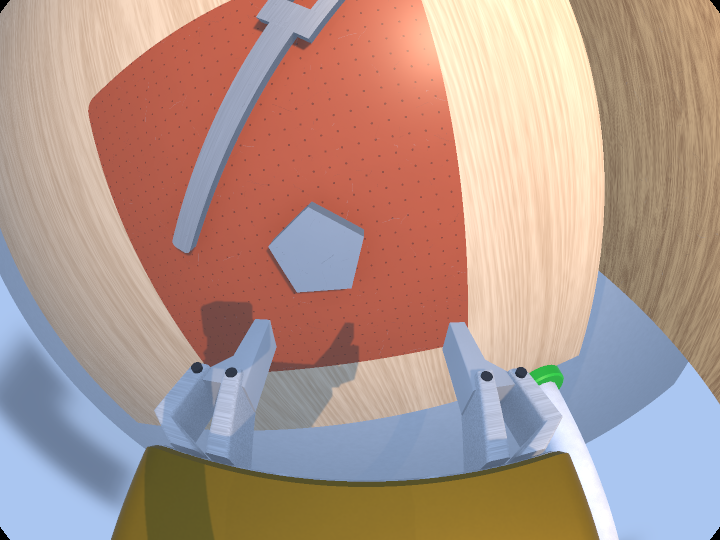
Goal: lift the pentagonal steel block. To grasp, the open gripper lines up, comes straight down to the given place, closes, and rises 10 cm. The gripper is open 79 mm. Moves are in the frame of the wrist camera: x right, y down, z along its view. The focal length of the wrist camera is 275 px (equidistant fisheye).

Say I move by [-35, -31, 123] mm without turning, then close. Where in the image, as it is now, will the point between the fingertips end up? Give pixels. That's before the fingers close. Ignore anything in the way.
[320, 269]

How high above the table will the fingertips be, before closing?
11 mm

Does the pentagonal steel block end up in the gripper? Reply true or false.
true

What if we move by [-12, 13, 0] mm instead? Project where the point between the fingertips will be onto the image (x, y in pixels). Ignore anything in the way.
[333, 364]

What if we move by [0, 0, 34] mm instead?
[359, 323]
